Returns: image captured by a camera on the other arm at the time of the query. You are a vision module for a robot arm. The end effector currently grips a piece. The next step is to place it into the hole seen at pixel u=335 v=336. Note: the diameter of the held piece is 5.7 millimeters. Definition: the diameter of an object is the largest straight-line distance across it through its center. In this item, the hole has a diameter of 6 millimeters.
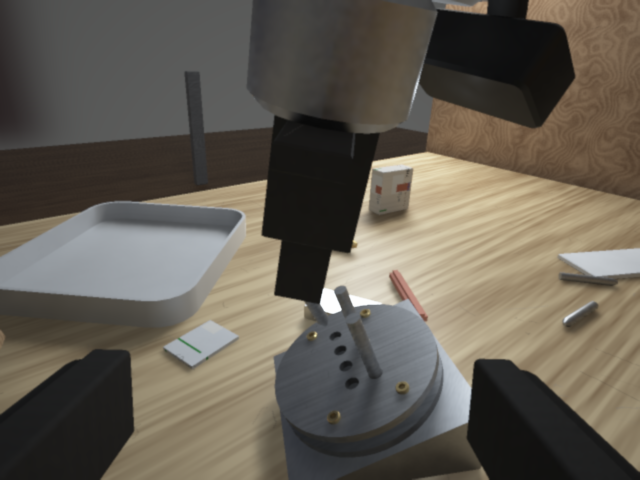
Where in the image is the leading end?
(325, 324)
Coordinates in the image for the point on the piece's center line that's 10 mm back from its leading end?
(316, 309)
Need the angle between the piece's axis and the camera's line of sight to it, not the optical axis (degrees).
49.3°
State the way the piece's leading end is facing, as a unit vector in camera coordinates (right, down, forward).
[0.41, 0.76, 0.50]
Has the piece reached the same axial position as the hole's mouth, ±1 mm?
no
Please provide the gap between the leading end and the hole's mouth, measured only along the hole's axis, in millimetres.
11 mm
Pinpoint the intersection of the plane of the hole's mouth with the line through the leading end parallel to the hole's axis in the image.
(333, 342)
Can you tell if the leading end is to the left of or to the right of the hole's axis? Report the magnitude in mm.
left, 2 mm
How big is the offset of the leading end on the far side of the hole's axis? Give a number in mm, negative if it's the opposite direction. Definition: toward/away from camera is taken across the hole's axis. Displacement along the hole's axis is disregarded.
-3
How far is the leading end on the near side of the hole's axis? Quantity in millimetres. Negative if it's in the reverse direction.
+3
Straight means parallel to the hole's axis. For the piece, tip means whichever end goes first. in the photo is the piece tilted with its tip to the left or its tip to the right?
right
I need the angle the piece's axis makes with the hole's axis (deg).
6.1°
